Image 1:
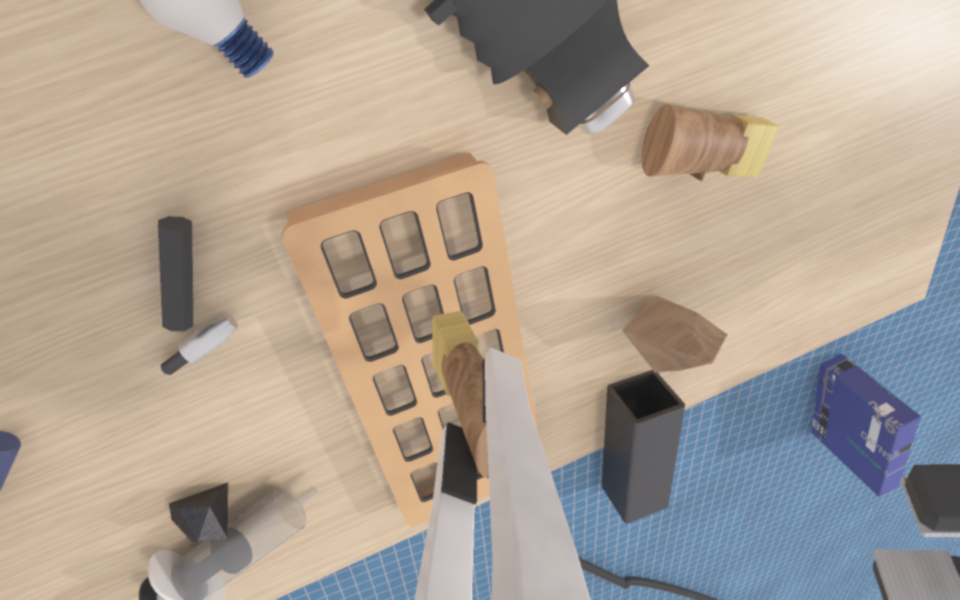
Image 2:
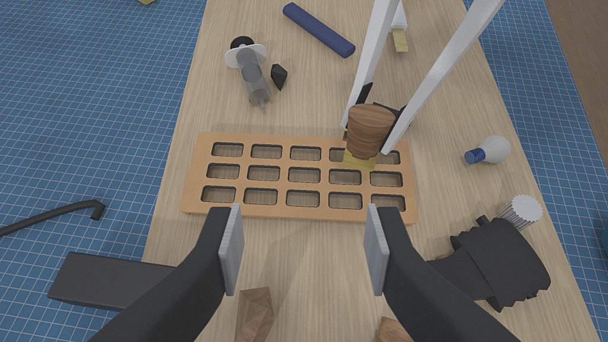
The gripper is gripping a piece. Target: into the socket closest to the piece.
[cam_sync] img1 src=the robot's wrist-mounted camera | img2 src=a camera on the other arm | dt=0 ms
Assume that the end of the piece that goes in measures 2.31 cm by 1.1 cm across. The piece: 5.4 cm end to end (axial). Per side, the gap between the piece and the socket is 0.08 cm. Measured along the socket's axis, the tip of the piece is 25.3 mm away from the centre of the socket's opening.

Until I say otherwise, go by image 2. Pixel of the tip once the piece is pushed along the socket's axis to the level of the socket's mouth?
[353, 179]
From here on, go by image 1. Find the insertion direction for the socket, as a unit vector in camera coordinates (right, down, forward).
[-0.35, -0.55, 0.76]
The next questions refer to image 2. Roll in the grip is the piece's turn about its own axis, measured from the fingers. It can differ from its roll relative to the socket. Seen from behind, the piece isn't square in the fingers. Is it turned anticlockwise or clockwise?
anticlockwise
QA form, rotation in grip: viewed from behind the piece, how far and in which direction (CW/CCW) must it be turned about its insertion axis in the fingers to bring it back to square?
26° CW
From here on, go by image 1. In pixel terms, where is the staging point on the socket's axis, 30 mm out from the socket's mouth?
[449, 361]
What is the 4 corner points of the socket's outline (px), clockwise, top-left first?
[403, 296], [434, 285], [446, 331], [417, 342]
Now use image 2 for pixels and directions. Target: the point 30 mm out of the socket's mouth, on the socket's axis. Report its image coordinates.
[349, 156]
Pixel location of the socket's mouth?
[345, 176]
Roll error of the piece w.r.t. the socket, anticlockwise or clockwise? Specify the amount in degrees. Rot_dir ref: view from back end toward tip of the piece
12 degrees clockwise
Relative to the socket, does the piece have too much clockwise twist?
Yes.
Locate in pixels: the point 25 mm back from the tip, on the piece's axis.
[364, 143]
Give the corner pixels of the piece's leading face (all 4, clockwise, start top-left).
[345, 153], [374, 160], [372, 172], [342, 165]
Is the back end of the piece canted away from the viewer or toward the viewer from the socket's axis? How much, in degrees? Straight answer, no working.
0 degrees
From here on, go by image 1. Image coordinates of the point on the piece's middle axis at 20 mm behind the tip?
[464, 373]
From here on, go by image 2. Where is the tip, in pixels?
[358, 162]
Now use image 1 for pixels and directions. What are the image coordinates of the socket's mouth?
[425, 314]
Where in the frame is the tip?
[446, 337]
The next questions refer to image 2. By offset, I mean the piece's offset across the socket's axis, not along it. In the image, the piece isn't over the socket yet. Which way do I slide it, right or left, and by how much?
Left, 7.3 mm
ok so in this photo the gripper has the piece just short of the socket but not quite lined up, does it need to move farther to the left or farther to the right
farther to the left
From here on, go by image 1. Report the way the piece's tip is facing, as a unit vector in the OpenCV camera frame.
[-0.35, -0.55, 0.76]
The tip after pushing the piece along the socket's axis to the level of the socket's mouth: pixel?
[426, 299]
